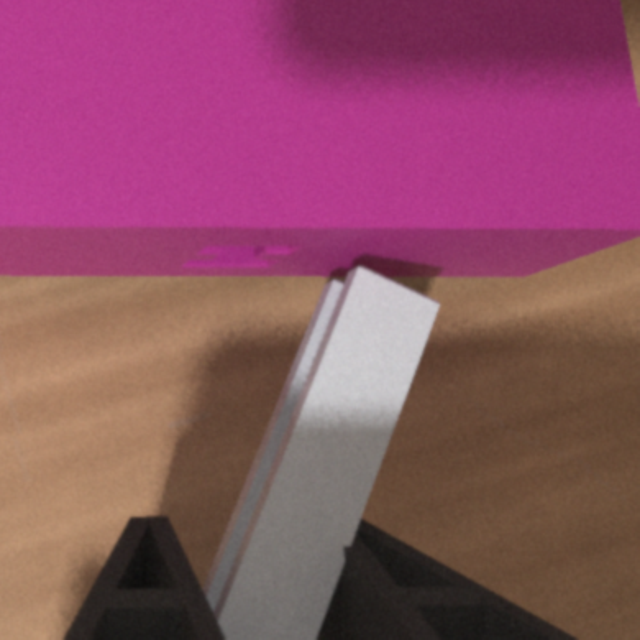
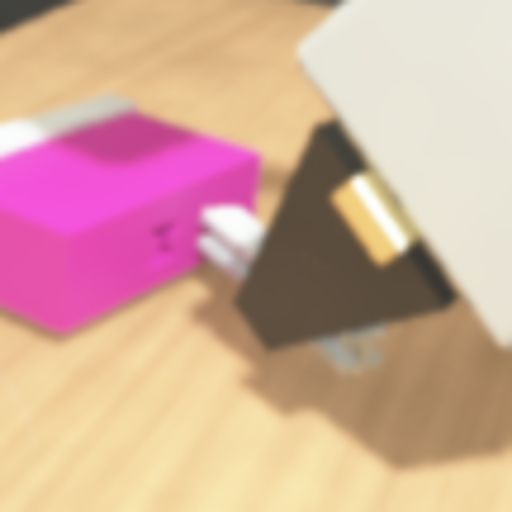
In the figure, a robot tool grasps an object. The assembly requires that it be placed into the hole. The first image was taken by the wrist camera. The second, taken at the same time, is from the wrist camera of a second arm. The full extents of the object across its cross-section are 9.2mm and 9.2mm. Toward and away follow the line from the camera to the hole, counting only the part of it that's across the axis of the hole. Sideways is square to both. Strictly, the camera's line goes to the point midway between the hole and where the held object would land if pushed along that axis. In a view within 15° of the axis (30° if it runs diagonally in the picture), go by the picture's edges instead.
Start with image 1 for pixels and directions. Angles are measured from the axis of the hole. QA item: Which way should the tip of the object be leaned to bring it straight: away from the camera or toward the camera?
The tip should be leaned 11° toward the camera.
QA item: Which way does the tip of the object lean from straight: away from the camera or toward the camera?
The tip leans 11° away from the camera.
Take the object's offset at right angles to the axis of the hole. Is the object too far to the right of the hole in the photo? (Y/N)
Y
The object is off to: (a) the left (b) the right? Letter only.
b
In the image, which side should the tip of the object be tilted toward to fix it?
Left
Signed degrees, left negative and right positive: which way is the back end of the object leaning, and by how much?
-24°
